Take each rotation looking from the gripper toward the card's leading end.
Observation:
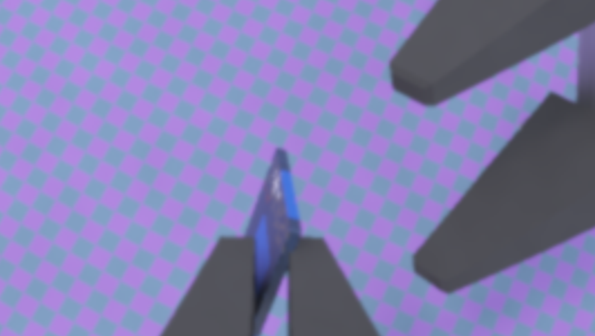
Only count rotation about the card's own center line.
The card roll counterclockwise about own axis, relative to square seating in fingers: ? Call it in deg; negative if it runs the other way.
-18
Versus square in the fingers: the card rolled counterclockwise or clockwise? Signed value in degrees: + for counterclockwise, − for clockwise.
-18
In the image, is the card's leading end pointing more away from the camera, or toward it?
Away
